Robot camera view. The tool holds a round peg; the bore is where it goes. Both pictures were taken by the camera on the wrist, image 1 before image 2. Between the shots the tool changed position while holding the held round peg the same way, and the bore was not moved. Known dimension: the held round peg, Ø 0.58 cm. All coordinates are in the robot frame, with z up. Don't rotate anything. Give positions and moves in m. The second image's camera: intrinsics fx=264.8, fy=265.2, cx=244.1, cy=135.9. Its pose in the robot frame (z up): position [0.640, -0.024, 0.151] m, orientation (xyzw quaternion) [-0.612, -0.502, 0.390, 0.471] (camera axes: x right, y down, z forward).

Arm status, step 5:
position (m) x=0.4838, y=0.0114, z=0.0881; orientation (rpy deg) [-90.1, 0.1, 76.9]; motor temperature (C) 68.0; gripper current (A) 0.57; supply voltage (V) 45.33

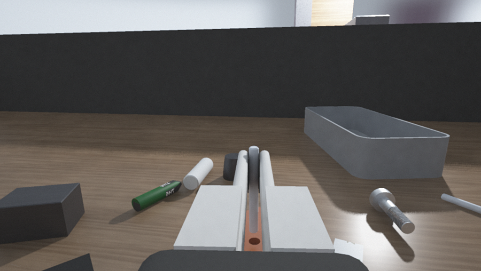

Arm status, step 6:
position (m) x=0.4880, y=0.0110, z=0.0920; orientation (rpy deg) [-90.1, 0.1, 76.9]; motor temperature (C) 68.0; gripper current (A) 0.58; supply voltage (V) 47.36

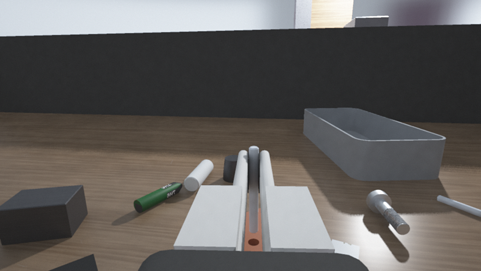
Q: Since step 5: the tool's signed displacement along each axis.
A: x=0.0042, y=-0.0004, z=0.0039
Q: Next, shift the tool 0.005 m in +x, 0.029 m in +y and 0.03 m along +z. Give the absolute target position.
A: x=0.4930, y=0.0400, z=0.1220
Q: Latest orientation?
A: [-90.1, 0.1, 76.9]
